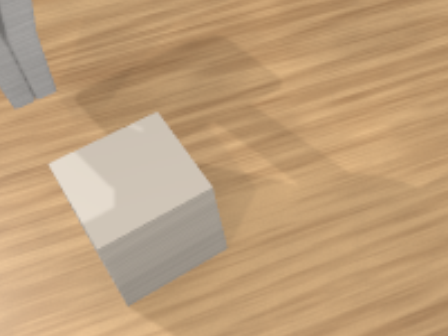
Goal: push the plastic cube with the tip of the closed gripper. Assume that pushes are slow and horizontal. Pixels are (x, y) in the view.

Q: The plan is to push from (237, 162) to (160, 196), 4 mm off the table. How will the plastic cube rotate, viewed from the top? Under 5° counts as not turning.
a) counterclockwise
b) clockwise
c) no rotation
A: a
